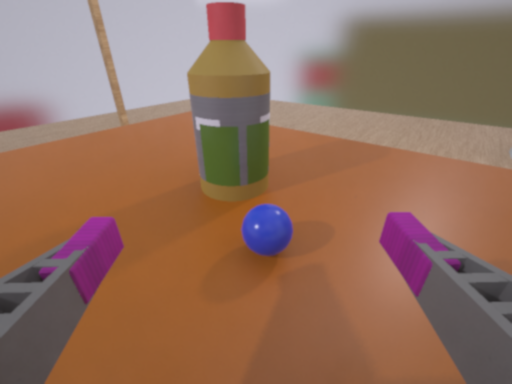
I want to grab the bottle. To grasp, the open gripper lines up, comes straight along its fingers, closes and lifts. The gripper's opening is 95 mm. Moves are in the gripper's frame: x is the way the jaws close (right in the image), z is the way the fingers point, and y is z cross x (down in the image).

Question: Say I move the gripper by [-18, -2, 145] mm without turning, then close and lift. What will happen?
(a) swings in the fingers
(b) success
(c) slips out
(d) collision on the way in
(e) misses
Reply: b

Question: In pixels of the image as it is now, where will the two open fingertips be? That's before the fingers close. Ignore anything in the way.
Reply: [174, 124] and [285, 123]

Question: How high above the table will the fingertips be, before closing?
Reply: 60 mm

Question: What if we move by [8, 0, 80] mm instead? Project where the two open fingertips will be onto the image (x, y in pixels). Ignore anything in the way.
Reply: [189, 152] and [337, 150]
